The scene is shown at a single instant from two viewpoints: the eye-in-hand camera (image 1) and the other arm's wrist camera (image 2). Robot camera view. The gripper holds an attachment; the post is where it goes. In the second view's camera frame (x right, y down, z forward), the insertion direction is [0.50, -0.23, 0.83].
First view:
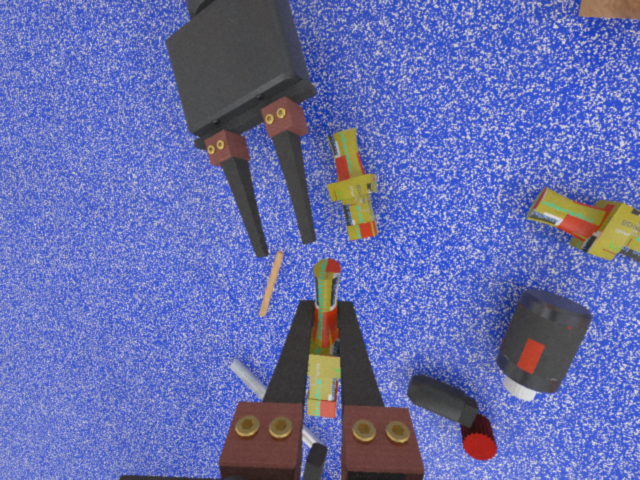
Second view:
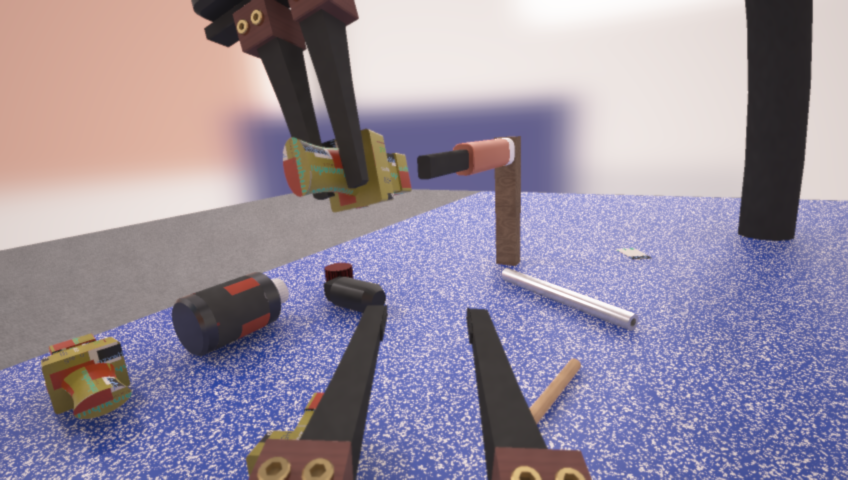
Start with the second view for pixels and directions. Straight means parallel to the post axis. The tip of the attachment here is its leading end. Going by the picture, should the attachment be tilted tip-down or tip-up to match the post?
tip-up
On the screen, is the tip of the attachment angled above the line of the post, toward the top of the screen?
No
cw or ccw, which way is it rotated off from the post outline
ccw
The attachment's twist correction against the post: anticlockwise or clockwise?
The twist correction is clockwise.
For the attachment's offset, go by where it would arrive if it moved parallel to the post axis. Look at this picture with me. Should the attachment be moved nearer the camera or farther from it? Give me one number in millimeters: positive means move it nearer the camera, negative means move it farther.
-2 mm
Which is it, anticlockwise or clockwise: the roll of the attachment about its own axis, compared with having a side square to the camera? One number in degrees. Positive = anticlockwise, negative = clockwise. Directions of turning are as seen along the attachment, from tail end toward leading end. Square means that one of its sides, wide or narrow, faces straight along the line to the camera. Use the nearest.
17
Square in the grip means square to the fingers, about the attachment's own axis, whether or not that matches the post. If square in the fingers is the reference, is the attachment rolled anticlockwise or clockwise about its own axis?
Clockwise
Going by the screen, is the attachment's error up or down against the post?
The error is down on the screen.
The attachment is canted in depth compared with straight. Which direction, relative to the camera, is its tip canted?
Away from the camera
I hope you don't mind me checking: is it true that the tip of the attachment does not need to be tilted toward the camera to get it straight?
No
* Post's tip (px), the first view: x=317, y=454
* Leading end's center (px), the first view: x=323, y=400
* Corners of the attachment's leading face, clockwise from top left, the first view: x=312, y=384, x=338, y=387, x=335, y=418, x=306, y=415
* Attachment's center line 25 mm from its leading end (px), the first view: x=324, y=360
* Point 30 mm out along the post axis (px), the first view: x=326, y=406
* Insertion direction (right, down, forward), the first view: [-0.16, 0.96, 0.25]
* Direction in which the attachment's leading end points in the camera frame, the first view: [-0.02, 0.93, 0.36]
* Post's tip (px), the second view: x=423, y=167
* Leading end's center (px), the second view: x=397, y=175
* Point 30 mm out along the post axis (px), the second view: x=394, y=173
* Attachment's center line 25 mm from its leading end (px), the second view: x=370, y=173
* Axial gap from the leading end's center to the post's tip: 31 mm
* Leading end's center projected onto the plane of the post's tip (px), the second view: x=427, y=169
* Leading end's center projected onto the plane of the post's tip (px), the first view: x=313, y=450
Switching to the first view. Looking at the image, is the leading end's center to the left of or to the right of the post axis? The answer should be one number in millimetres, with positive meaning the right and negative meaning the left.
-2
